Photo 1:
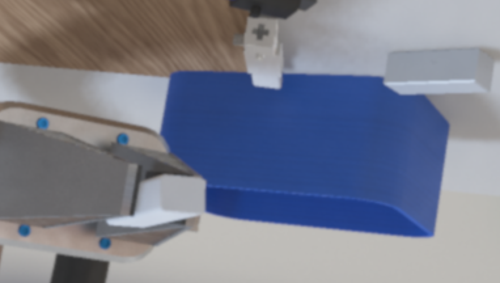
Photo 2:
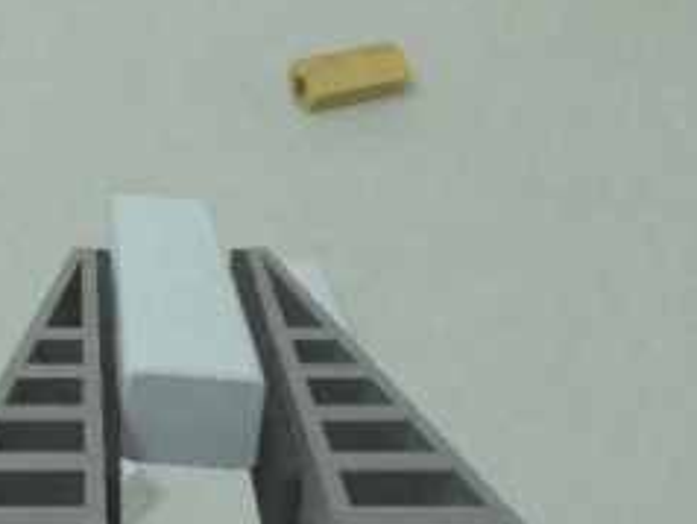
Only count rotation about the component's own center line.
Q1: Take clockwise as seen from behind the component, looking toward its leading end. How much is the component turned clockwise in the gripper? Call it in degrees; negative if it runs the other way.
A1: 5

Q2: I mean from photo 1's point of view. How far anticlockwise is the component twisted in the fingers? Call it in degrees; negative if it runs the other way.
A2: 5

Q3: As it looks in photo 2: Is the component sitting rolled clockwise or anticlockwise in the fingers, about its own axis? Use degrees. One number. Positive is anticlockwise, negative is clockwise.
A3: -5

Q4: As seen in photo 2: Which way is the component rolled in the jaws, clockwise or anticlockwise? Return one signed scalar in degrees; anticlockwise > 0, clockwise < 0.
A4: -5
